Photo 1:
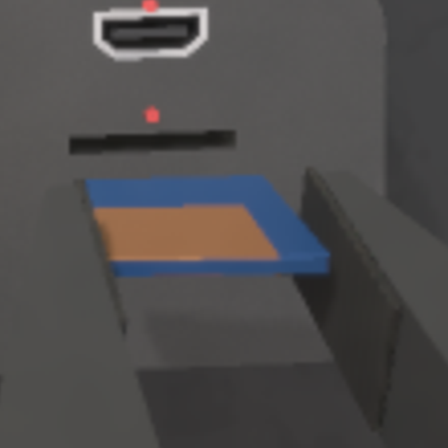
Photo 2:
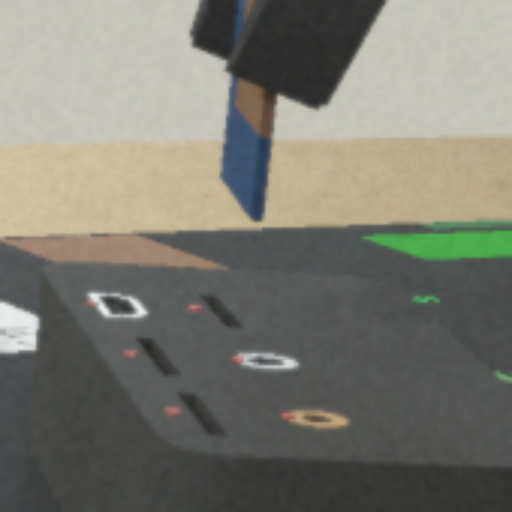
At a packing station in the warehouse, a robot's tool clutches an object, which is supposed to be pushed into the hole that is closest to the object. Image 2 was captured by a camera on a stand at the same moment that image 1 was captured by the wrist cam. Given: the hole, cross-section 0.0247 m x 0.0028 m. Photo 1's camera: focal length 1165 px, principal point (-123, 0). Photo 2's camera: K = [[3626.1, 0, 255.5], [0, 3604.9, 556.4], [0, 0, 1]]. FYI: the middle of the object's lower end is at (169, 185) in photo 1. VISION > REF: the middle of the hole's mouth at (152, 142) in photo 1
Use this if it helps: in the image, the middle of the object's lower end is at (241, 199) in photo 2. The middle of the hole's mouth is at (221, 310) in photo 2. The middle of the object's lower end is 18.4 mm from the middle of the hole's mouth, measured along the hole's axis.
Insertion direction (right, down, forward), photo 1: [0.01, -0.12, 0.99]
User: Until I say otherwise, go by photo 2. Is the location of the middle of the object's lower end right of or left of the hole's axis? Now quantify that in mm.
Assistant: 1.5 mm right
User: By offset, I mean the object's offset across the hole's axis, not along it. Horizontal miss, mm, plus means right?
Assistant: 1.5 mm
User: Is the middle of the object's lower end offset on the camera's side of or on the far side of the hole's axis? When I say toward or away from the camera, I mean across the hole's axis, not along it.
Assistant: Camera's side
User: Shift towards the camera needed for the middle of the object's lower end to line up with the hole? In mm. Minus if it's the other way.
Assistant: -1.6
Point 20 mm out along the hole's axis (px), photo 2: (232, 186)
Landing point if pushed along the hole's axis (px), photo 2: (230, 313)
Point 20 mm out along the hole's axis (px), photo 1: (186, 179)
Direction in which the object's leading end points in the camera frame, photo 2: [-0.11, 0.93, 0.36]
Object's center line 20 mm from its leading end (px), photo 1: (194, 231)
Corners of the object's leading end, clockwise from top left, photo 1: (78, 179), (262, 174), (262, 190), (78, 194)
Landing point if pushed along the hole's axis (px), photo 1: (139, 150)
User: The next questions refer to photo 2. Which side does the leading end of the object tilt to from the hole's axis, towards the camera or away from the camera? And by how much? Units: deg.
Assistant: 5° away
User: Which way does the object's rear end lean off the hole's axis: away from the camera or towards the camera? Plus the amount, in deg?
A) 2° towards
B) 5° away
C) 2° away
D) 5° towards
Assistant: D
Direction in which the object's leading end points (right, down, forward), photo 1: [0.10, -0.12, 0.99]
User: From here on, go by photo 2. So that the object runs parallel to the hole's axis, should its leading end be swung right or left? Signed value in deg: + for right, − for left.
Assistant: 1
